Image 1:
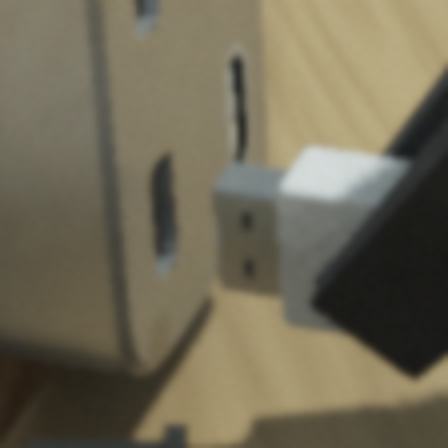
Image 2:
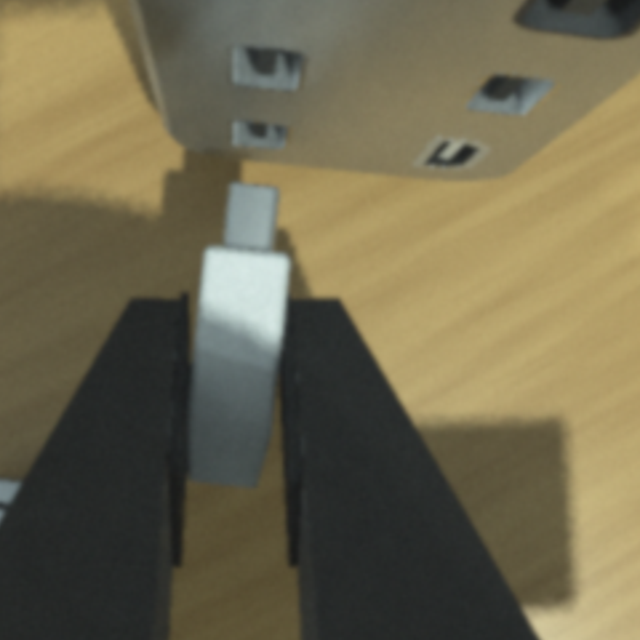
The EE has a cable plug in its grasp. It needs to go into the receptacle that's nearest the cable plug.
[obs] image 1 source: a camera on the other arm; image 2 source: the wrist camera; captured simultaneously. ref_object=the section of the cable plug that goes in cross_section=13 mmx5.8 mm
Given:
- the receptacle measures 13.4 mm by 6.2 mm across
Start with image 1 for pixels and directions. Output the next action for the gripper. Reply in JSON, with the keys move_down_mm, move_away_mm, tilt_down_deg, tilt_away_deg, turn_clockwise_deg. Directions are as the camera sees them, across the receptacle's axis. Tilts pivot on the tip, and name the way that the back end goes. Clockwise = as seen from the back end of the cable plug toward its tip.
{"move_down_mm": -0.1, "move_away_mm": 0.0, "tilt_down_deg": 0, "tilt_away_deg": 0, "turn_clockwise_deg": 0}
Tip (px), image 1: [225, 225]
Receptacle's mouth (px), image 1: [164, 215]
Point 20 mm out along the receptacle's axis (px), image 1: [346, 242]
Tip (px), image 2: [253, 193]
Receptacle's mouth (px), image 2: [259, 135]
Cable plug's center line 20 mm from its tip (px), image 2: [235, 366]
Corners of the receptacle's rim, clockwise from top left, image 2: [233, 119], [289, 125], [283, 149], [233, 144]
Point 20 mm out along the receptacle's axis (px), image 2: [242, 306]
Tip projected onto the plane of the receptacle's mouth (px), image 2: [259, 135]
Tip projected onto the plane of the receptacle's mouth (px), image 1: [164, 216]
